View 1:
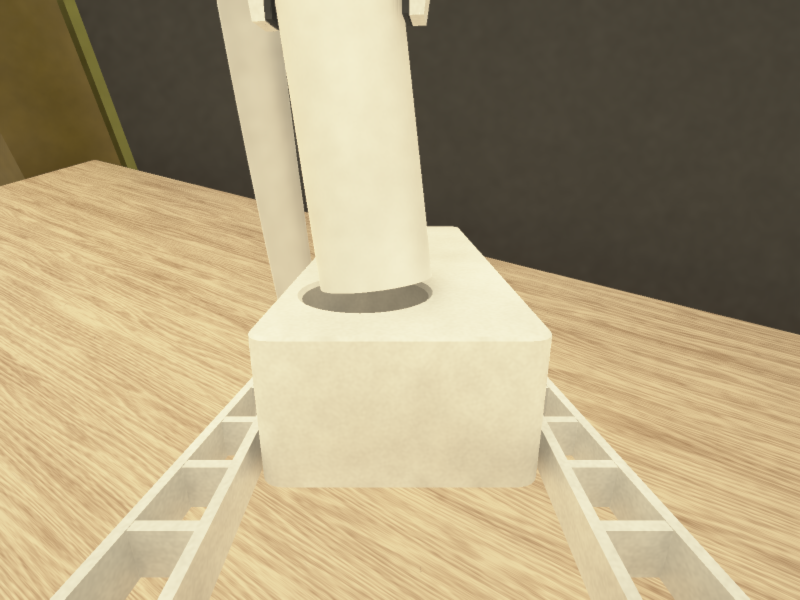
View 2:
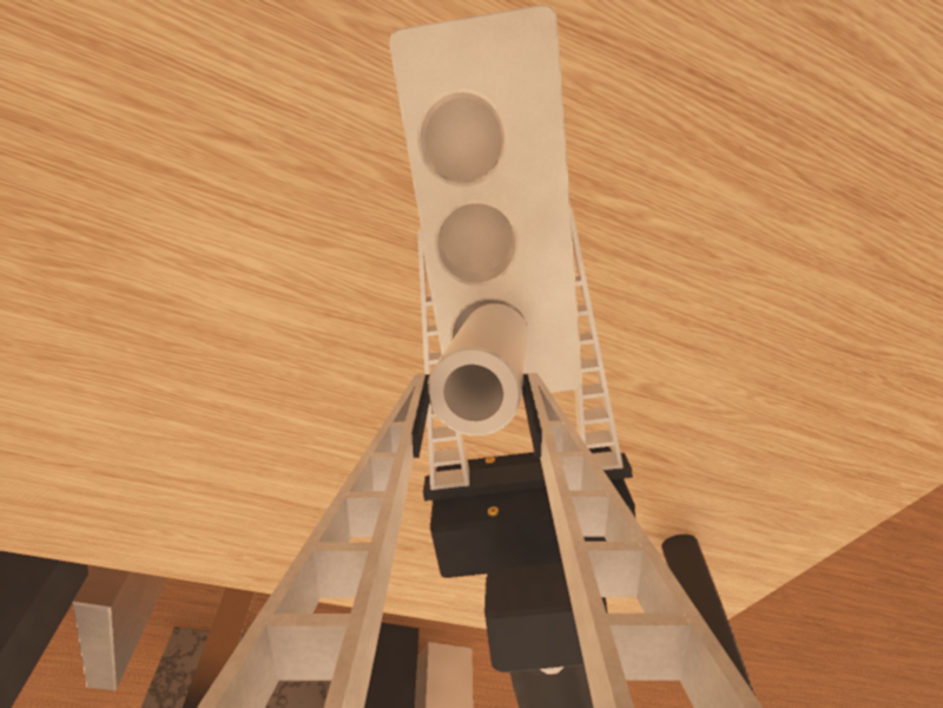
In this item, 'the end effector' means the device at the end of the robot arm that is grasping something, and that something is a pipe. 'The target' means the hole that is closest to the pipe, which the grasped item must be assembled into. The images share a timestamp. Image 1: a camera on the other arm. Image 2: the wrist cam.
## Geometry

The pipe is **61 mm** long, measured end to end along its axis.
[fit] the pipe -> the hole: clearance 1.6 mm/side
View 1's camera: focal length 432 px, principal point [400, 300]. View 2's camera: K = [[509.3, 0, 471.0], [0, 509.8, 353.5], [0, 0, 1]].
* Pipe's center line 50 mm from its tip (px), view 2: [478, 379]
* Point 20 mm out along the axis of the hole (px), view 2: [490, 355]
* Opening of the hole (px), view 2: [489, 336]
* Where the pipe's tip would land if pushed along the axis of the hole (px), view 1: [376, 290]
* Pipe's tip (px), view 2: [495, 336]
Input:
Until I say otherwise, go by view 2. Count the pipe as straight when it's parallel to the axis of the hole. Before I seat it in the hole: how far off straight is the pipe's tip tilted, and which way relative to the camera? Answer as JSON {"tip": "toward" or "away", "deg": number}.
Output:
{"tip": "away", "deg": 6}
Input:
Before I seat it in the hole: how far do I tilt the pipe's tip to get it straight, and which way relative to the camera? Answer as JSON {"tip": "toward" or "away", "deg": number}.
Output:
{"tip": "toward", "deg": 6}
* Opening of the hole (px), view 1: [365, 291]
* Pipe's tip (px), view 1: [376, 281]
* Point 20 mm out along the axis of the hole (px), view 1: [363, 199]
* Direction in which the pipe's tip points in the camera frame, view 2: [0.14, -0.28, 0.95]
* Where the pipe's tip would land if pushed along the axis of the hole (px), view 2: [495, 334]
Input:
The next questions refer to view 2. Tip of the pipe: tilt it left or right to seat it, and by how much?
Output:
Left by 7°
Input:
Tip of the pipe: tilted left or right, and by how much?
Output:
Right by 7°
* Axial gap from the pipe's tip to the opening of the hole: 2.1 mm
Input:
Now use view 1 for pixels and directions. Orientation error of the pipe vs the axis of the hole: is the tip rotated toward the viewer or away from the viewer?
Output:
Toward
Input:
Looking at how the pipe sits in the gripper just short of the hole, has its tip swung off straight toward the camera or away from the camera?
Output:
Its tip has swung 7° toward the camera.
